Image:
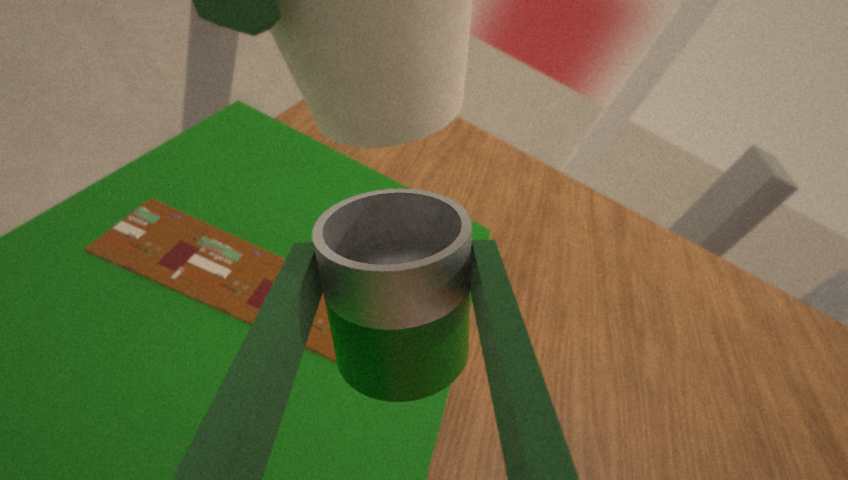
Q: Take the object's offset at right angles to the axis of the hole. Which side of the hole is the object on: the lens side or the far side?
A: the far side

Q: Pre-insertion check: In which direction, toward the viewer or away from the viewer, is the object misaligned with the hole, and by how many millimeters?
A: Away from the viewer, 2.1 mm

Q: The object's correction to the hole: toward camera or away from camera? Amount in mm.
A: Toward camera, 2.1 mm.

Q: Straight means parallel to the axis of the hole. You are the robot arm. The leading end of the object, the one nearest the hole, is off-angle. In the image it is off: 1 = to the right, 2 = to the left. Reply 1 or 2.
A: 1

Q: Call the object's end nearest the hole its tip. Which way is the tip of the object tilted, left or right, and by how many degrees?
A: Right, 5.8 degrees

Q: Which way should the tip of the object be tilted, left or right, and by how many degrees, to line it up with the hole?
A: Left, 5.8 degrees

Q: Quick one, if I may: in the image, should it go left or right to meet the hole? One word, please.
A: left

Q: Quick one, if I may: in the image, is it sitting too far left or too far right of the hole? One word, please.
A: right

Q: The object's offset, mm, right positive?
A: 1.6 mm

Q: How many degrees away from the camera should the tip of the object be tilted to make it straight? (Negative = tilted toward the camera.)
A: -10.5°
